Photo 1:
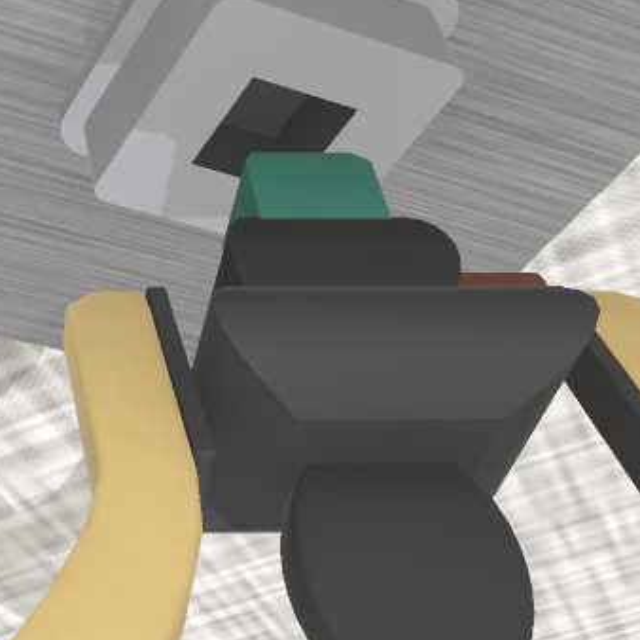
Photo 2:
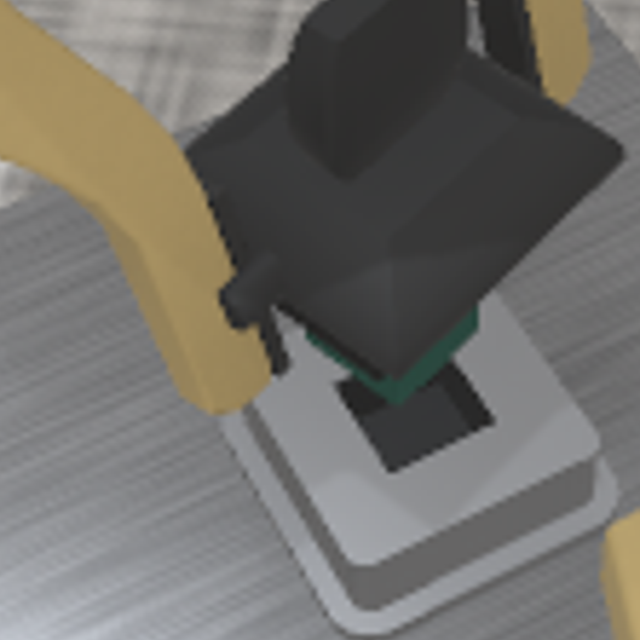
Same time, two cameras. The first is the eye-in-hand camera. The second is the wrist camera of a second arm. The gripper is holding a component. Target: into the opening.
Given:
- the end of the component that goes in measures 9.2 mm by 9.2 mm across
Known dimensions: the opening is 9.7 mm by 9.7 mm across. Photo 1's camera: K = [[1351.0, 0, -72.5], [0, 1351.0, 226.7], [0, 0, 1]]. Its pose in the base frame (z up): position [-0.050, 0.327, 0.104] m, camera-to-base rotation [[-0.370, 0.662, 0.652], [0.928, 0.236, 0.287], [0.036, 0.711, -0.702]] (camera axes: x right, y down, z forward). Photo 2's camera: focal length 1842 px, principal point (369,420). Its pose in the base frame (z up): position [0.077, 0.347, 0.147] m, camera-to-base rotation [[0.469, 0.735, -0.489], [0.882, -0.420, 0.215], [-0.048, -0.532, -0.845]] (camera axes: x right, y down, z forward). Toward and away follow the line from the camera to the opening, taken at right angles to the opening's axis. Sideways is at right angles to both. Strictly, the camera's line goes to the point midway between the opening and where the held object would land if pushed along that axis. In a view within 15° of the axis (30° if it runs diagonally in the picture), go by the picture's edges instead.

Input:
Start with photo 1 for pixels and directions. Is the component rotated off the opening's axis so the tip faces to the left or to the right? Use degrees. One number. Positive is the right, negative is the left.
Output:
1
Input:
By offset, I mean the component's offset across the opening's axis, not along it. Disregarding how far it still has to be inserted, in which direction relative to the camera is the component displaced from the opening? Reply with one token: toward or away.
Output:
toward
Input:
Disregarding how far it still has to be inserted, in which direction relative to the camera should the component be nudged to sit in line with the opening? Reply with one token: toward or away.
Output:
away
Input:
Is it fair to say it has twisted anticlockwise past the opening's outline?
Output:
Yes
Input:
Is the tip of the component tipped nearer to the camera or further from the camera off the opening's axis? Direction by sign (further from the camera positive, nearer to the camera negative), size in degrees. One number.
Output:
-1
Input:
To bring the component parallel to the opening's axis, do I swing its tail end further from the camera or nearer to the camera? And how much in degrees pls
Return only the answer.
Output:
Nearer, 1°
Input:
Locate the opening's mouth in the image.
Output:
(273,137)
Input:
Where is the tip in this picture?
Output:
(289,188)
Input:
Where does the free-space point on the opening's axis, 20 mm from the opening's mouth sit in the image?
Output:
(334,326)
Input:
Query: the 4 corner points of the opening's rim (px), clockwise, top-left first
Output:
(253,76), (358,109), (291,192), (190,163)
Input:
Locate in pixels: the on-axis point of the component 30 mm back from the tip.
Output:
(393,536)
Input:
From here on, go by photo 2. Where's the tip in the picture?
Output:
(393,347)
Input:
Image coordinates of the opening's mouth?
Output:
(413,403)
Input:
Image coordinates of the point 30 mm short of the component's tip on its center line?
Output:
(379,83)
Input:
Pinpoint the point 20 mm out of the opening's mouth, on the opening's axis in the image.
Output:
(406,249)
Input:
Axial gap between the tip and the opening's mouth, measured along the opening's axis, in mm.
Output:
7 mm
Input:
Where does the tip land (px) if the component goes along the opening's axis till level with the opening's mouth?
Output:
(396,399)
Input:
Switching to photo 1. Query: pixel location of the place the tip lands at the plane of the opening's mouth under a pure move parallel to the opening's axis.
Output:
(268,125)
